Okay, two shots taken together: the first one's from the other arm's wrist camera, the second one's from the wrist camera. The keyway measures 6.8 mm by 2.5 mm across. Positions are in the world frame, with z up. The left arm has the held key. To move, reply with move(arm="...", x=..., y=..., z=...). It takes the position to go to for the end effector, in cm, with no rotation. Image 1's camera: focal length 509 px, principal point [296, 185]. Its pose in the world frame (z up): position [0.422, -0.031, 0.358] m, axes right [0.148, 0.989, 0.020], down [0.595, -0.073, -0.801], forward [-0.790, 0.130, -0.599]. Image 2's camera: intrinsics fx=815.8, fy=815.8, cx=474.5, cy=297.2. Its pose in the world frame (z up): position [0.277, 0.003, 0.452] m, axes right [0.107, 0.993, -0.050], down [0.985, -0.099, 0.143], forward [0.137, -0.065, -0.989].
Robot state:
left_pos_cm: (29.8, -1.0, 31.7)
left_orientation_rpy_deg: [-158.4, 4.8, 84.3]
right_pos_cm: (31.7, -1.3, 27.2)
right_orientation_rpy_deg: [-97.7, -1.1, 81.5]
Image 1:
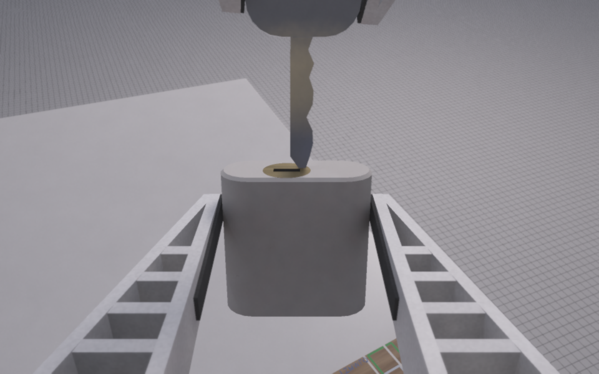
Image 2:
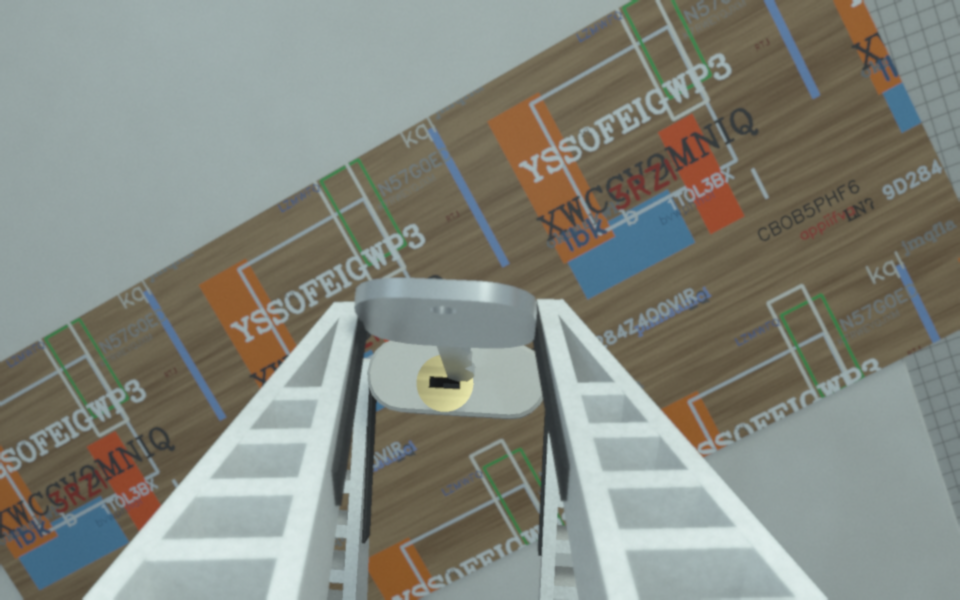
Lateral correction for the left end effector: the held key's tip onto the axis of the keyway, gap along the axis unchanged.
move(arm="left", x=29.9, y=-1.4, z=31.7)
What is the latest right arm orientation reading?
[-97.7, -1.1, 81.5]
